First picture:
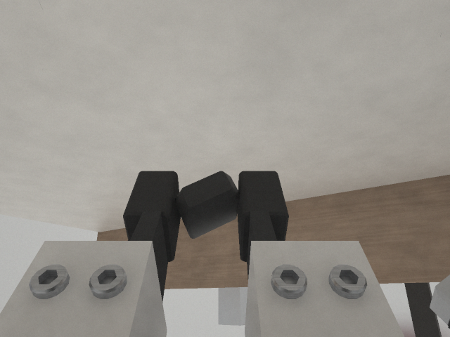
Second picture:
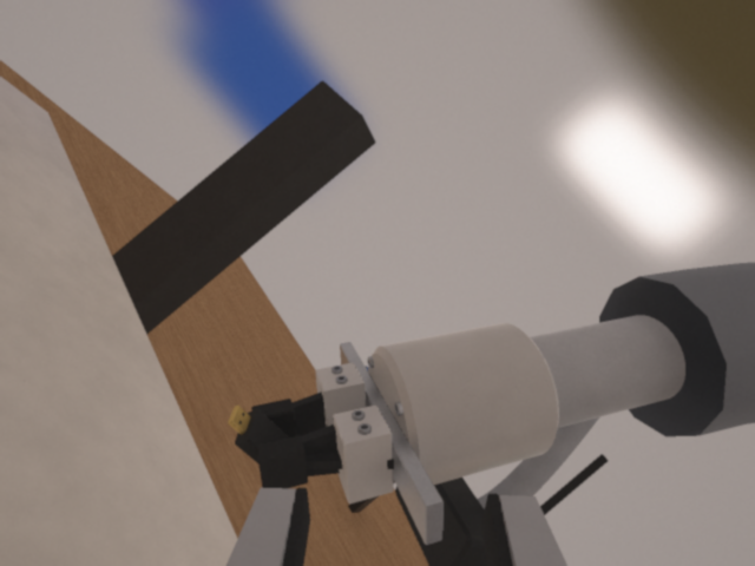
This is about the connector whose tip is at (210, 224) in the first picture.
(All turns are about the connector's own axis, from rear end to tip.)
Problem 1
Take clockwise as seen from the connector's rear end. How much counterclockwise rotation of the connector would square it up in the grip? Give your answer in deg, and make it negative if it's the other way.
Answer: -26
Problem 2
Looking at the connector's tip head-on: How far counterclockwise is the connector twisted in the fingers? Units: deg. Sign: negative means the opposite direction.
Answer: -26
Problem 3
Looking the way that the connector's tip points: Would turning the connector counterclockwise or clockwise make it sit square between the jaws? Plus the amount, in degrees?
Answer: 26° clockwise
